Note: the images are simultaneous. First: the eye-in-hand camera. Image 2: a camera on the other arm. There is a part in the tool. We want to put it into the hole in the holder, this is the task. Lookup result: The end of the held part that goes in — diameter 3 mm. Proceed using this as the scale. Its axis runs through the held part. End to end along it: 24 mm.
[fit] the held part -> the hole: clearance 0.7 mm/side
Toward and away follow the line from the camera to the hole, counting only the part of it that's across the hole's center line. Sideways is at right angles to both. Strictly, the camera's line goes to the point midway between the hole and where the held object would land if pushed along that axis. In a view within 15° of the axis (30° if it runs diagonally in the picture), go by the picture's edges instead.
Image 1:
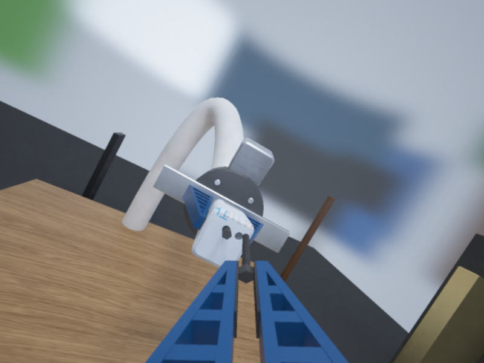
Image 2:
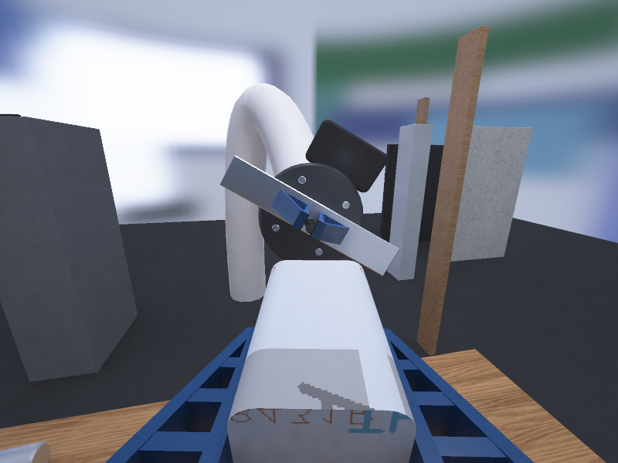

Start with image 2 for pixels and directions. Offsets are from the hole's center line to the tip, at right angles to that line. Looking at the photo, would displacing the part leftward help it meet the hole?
Yes
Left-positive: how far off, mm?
-3.1 mm
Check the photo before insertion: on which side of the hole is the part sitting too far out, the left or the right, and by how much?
The right, 3.1 mm
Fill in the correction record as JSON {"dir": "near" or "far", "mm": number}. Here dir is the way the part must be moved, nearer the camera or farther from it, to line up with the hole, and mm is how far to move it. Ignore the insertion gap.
{"dir": "far", "mm": 7.1}
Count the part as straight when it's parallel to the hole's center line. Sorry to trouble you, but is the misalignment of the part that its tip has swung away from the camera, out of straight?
No
